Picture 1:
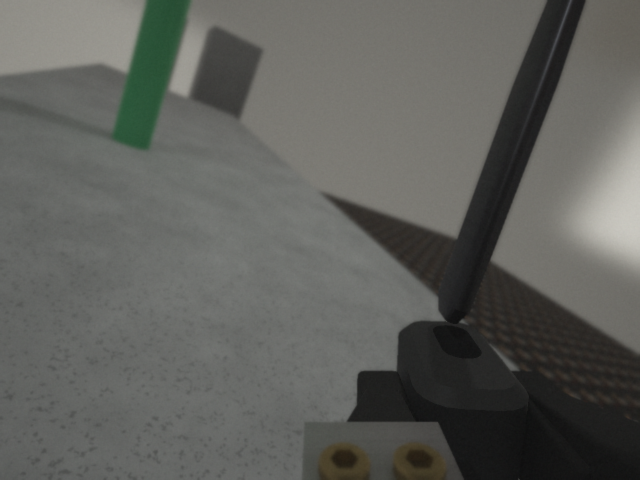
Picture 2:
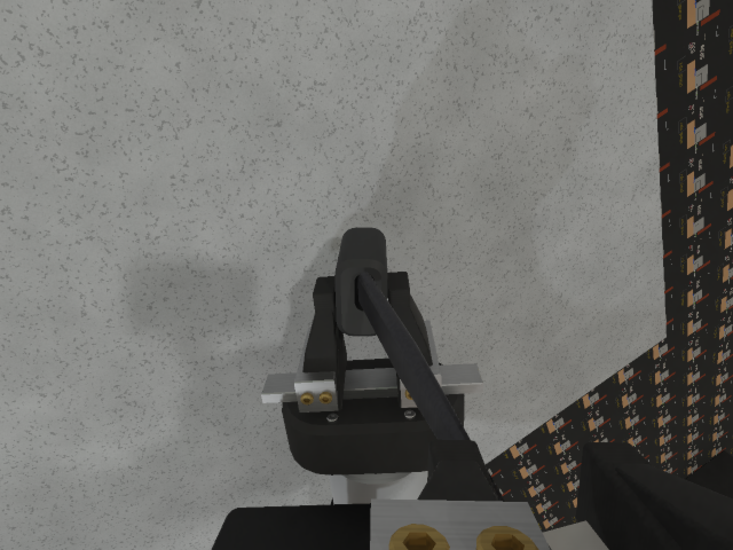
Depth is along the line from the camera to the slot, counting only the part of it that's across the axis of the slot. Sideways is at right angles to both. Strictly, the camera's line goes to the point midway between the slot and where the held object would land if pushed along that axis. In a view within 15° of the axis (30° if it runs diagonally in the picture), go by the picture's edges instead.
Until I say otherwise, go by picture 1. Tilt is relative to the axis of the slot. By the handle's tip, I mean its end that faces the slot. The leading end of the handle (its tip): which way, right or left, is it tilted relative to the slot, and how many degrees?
Left, 15°

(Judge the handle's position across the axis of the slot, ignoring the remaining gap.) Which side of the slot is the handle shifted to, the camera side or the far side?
The far side, 4.8 mm.

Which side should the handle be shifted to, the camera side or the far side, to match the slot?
The camera side, 4.8 mm.

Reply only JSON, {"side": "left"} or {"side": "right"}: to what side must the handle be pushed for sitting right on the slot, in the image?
{"side": "right"}

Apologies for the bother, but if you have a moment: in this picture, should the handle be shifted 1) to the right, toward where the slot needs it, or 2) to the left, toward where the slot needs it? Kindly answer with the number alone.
1

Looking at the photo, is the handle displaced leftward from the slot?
Yes
